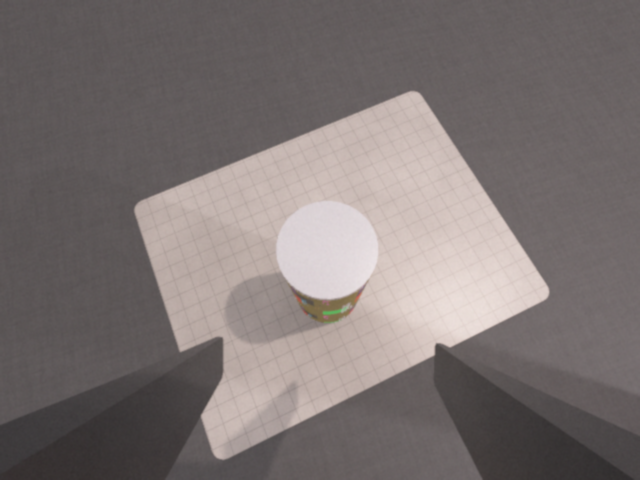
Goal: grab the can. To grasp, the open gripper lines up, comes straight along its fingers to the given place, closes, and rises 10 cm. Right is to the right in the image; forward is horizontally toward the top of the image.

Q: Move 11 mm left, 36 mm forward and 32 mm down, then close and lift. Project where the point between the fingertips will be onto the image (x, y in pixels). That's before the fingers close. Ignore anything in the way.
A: (305, 285)

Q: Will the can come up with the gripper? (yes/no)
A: no

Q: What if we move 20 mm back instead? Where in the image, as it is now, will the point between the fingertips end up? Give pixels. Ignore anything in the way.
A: (328, 414)

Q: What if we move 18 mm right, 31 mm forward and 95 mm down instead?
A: (354, 310)
